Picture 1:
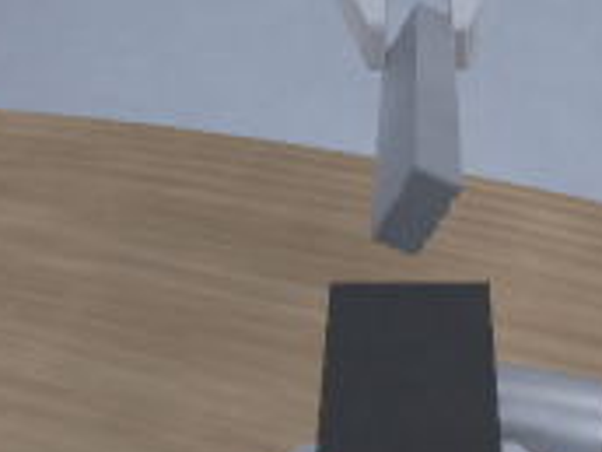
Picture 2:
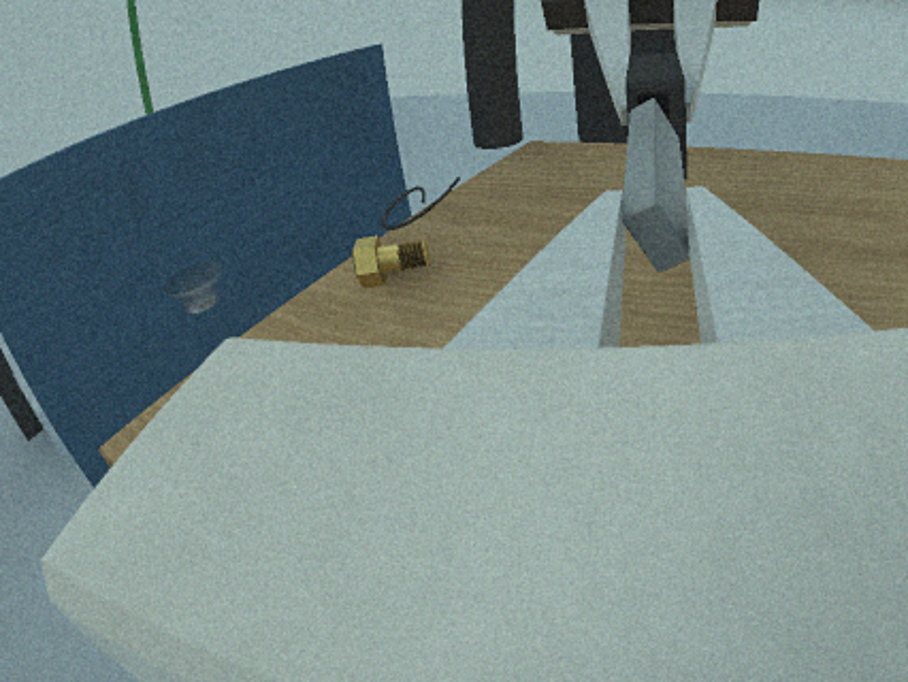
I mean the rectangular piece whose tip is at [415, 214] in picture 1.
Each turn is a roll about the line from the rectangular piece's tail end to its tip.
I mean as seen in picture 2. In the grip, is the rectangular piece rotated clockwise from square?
No
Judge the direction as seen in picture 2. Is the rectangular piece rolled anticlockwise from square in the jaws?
Yes
